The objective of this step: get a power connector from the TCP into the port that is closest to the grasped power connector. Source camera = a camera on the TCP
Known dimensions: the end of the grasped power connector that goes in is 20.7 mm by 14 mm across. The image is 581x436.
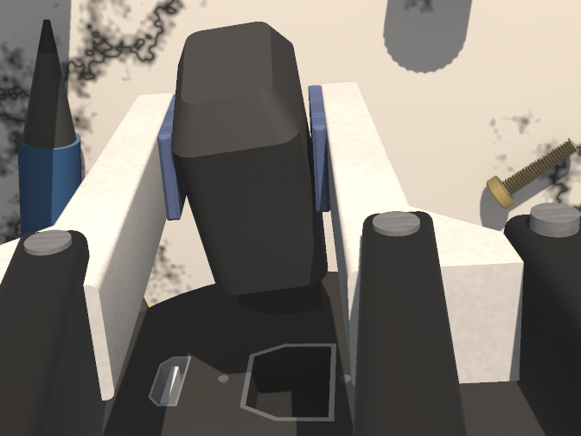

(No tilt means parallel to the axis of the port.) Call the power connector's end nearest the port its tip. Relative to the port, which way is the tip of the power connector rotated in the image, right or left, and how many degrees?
Right, 7 degrees
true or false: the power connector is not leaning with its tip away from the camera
false
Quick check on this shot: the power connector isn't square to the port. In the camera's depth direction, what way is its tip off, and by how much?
Away from the camera, 20°
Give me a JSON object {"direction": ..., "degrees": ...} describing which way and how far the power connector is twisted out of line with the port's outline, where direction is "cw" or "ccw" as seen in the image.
{"direction": "ccw", "degrees": 4}
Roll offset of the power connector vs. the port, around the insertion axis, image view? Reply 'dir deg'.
ccw 4
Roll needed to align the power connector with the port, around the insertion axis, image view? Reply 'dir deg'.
cw 4
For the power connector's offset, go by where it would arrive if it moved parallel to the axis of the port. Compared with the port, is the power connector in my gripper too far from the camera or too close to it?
It's too far from the camera.
